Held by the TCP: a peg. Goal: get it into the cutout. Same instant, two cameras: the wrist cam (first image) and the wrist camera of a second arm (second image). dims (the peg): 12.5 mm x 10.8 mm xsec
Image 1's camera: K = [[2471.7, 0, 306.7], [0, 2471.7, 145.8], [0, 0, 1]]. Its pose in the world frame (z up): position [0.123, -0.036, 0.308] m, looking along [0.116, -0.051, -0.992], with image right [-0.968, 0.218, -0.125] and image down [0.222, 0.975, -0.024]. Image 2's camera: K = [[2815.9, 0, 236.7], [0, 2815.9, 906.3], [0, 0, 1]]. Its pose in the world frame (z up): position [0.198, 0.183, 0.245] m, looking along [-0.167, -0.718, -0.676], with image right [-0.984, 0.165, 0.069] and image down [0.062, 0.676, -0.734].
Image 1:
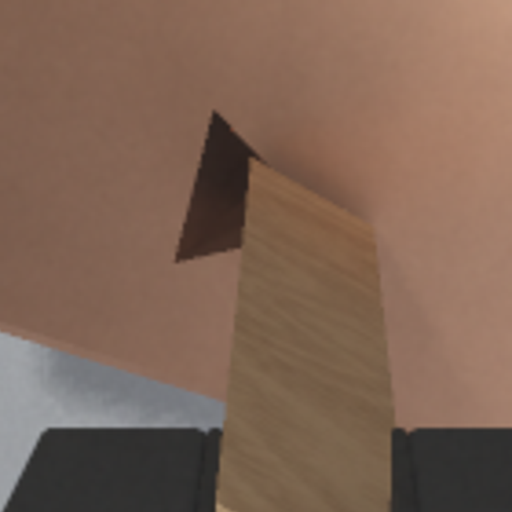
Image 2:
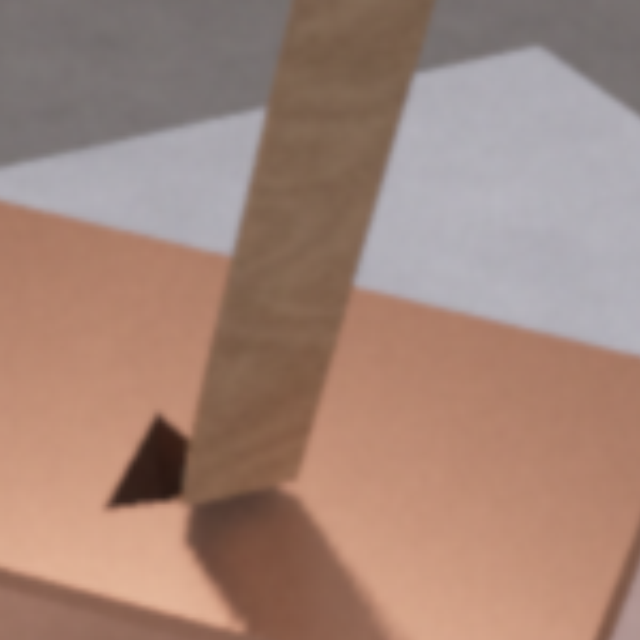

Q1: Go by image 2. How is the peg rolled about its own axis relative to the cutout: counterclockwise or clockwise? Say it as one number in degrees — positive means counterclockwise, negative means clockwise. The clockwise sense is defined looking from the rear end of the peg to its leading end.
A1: +14.7

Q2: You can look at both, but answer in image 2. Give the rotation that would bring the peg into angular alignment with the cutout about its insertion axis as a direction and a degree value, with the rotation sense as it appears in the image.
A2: clockwise 14.7 deg

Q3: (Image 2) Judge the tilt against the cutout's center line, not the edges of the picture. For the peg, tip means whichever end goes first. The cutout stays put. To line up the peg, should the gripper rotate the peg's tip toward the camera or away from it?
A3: Rotate the tip 3.6° toward the camera.

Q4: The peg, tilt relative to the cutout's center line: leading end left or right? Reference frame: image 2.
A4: Left

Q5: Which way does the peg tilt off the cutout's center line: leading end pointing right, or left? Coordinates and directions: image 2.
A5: Left

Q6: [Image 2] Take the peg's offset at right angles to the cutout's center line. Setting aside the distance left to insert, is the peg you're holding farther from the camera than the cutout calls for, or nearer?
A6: Nearer

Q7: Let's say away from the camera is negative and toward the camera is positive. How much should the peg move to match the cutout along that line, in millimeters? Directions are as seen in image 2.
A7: -2 mm
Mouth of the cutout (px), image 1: [238, 200]
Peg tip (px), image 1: [292, 226]
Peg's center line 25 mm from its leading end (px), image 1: [290, 303]
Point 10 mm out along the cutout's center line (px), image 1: [214, 221]
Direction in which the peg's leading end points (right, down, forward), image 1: [0.00, -0.21, 0.98]
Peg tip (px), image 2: [224, 466]
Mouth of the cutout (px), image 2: [170, 470]
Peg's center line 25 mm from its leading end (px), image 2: [272, 278]
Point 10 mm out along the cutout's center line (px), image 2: [168, 394]
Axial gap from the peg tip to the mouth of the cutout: 3 mm
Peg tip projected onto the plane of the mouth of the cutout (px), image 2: [224, 486]
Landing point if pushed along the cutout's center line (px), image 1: [298, 220]

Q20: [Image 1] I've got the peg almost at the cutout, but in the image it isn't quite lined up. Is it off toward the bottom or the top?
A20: bottom

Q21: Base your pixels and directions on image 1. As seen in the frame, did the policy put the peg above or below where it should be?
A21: Below
